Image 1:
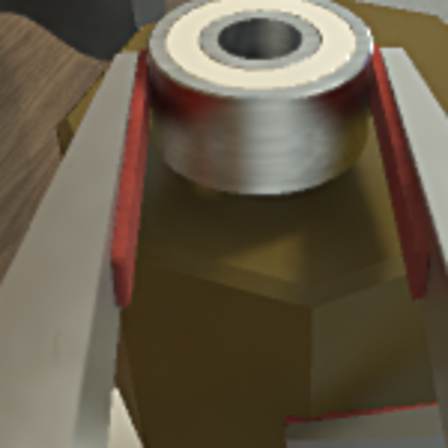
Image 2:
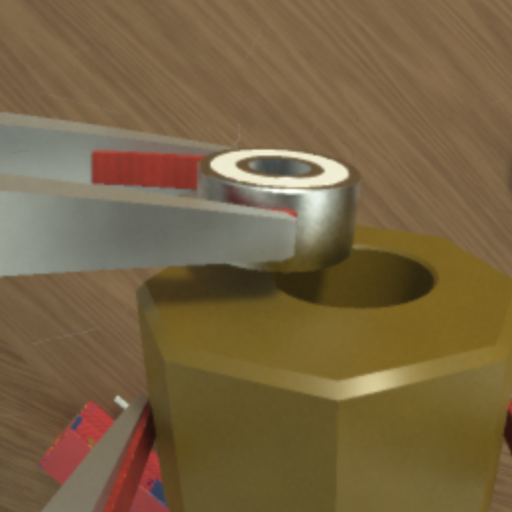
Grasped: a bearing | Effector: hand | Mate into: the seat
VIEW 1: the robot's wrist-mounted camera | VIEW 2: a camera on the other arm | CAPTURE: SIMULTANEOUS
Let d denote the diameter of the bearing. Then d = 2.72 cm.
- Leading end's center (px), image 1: (260, 128)
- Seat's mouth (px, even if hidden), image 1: (271, 95)
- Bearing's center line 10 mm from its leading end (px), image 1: (260, 61)
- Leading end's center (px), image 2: (274, 240)
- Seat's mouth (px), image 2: (354, 272)
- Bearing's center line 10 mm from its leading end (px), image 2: (278, 184)
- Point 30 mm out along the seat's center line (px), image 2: (358, 99)
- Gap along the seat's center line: 0.0054 m
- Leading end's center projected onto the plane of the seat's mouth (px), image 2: (274, 269)
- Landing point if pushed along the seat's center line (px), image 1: (261, 160)
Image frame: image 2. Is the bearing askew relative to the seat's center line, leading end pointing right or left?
Left
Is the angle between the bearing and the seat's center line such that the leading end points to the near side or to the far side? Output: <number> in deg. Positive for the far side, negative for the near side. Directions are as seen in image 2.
1
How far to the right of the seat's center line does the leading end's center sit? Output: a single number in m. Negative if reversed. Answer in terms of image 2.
-0.0139
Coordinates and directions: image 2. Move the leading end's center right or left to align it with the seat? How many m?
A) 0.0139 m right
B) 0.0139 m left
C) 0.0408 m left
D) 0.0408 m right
A
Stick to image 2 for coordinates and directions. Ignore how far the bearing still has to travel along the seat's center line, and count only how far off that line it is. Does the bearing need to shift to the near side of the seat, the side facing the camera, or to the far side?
near
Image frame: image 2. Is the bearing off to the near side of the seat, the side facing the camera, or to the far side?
far
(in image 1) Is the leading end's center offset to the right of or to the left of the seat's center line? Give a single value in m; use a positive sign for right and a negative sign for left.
-0.0015
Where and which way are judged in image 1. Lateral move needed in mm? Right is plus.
1.5 mm
